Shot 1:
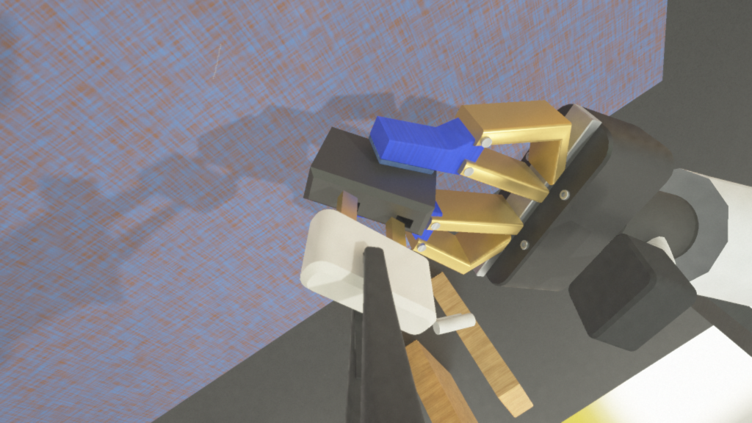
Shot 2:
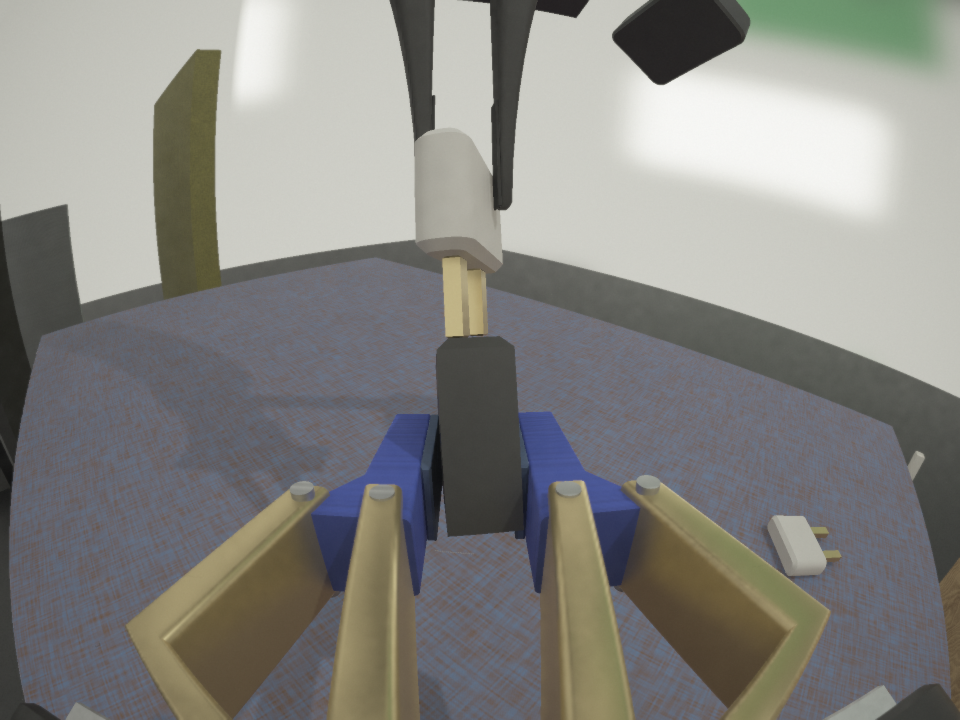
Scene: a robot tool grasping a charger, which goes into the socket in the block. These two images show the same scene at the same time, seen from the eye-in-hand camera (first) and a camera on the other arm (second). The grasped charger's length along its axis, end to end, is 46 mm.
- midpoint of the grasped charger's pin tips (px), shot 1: (371, 210)
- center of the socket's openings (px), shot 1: (377, 213)
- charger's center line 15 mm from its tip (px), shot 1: (371, 236)
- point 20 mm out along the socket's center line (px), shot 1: (369, 245)
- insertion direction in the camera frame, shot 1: [0.14, -0.57, 0.81]
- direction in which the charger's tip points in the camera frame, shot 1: [0.00, -0.62, 0.79]
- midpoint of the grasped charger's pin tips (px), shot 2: (469, 336)
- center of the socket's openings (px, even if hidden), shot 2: (459, 347)
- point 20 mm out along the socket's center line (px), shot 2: (455, 268)
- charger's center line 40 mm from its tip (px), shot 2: (463, 183)
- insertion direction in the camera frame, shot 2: [0.05, 1.00, -0.08]
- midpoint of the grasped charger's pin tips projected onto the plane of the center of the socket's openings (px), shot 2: (470, 348)
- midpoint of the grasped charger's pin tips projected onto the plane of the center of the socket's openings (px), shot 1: (373, 205)
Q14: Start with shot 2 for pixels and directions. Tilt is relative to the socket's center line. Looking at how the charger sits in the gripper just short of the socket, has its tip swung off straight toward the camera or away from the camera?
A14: Its tip has swung 8° away from the camera.
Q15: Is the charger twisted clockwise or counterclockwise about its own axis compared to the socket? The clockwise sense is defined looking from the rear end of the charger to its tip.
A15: clockwise
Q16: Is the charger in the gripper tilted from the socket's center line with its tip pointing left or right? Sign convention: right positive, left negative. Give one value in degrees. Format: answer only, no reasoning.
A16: 0
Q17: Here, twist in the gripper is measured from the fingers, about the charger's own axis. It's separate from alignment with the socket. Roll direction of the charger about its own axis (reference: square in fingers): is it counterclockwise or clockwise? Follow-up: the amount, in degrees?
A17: clockwise, 24°
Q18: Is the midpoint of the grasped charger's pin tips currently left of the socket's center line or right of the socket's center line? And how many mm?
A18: right, 2.6 mm
